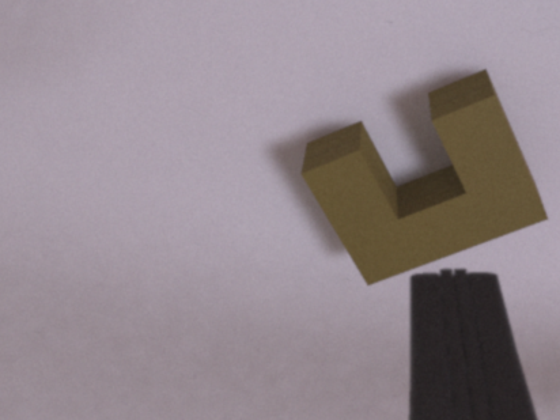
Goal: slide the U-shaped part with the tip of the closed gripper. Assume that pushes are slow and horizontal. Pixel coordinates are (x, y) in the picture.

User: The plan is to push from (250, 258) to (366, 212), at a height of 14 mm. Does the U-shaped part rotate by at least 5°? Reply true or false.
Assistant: false
